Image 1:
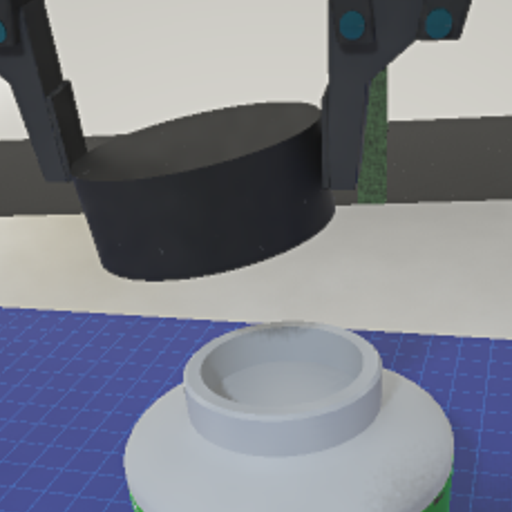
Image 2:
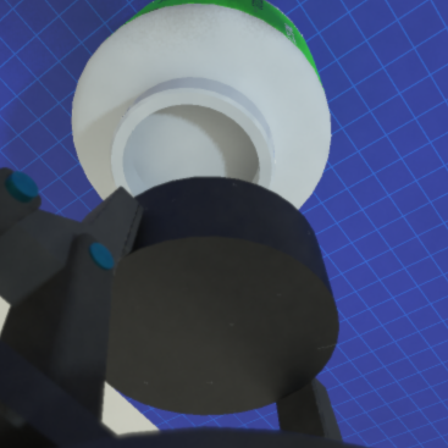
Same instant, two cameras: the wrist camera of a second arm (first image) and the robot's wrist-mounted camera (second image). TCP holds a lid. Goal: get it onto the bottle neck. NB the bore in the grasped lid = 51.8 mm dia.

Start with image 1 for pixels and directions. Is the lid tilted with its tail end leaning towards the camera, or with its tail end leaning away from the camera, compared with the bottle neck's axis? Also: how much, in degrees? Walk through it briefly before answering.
Leading end at [217, 231]
20 mm back along its center line: [195, 142]
If it were straight, that would be at [206, 141]
The difference has a component of 0.4 px away from the camera
At about 1.09 px/mm, that's 0.4 / 1.09 = 0.4 mm
Its tail end leans asin(0.4 / 20) = 1° that way, so its leading end points towards the camera
=> 1° away
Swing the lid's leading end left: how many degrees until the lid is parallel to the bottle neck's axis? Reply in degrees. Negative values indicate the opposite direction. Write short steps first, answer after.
Leading end at [217, 231]
20 mm back along its center line: [195, 142]
If it were straight, that would be at [206, 141]
The difference has a component of 10.9 px left
At about 4.56 px/mm, that's 10.9 / 4.56 = 2.4 mm
Its tail end leans asin(2.4 / 20) = 7° that way, so its leading end points right
=> 7
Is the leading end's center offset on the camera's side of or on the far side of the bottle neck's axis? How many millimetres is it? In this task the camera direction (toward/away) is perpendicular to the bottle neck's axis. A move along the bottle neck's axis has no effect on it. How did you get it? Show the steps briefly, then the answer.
Image 1: leading end at [217, 231], bottle neck at [281, 363]
Image 2: leading end at [208, 269], bottle neck at [190, 169]
Let g be the gap along the axis, d the offset away from image 1's camera, and s the offset to the right in image 1
s ≈ -12.7 mm
In image 1 it looks 31.8 mm out along the axis: 0.88 g + 0.48 d + 0.02 s = 31.8
In image 2 it looks 22.9 mm out along the axis: 0.48 g + 0.84 d - 0.27 s = 22.9
Solving: g = 34.6 mm, d = 3.4 mm
=> 3.4 mm to the far side
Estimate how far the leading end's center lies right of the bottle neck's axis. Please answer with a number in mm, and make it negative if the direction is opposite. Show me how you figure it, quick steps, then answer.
Leading end at [217, 231], bottle neck at [281, 363]
Gap along the axis ≈ 34.5 mm
Pushed straight on, it lands at [232, 361]
Its miss has a component of 49.0 px left
Scale that way ≈ 3.85 px/mm
Offset = 49.0 / 3.85 = 12.7 mm
=> -12.7
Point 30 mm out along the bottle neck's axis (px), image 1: [273, 250]
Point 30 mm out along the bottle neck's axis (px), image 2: [175, 224]
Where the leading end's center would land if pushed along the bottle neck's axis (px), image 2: [219, 198]
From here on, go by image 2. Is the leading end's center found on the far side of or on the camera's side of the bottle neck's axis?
Far side
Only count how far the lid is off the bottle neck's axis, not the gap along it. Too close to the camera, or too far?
Too far.
